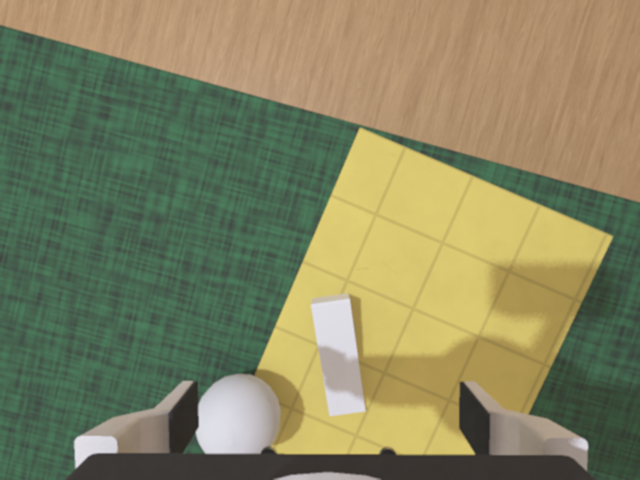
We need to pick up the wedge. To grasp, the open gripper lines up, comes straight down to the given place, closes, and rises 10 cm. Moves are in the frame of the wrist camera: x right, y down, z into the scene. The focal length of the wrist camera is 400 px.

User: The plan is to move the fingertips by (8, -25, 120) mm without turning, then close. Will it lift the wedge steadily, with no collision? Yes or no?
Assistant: Yes

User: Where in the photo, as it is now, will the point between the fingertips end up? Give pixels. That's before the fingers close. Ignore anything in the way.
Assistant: (336, 301)

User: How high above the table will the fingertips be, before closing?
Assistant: 14 mm

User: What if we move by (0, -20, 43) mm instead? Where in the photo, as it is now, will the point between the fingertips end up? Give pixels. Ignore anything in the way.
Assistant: (326, 332)

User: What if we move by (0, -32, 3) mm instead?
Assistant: (327, 326)

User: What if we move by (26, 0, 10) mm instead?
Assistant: (385, 395)

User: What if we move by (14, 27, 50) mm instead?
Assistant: (351, 415)
